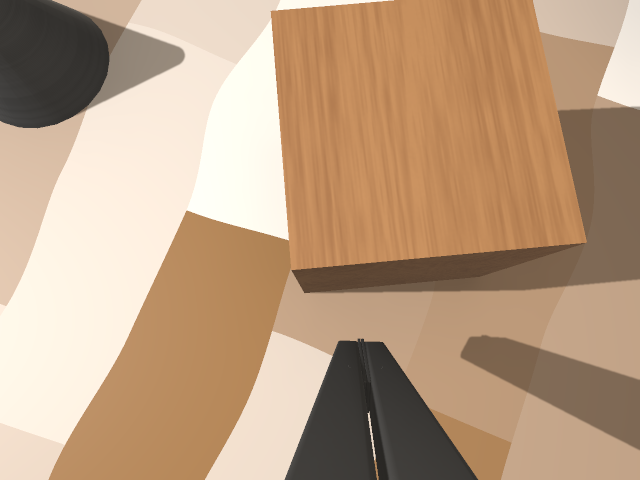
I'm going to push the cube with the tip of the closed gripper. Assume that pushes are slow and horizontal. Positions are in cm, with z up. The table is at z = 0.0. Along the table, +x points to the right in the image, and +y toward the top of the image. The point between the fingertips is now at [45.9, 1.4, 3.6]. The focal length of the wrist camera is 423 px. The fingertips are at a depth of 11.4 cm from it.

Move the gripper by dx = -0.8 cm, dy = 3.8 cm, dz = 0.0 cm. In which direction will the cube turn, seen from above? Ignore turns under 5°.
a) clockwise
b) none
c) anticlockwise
a
